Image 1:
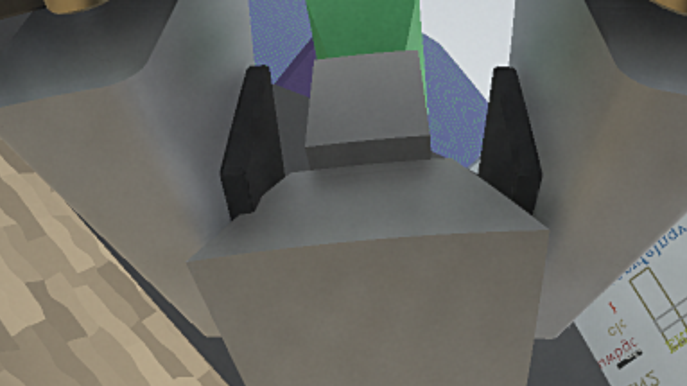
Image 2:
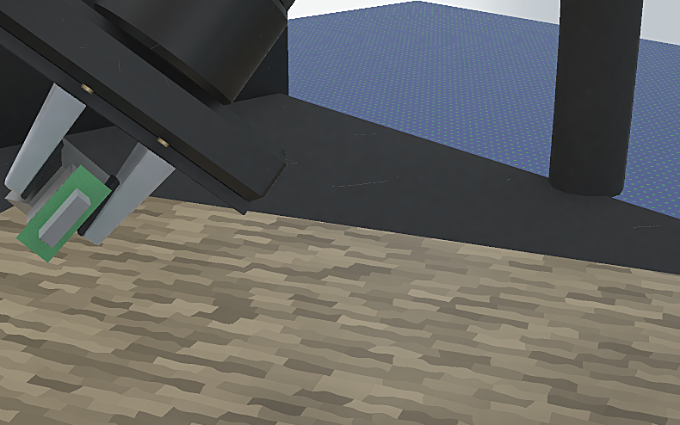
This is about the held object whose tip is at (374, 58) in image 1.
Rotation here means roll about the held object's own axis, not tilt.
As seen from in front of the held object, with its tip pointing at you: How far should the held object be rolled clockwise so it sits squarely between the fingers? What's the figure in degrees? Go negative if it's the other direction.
-6

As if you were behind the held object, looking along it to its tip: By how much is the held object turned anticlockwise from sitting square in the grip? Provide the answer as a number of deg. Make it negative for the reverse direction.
6

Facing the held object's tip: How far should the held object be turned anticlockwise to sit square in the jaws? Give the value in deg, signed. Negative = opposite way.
6
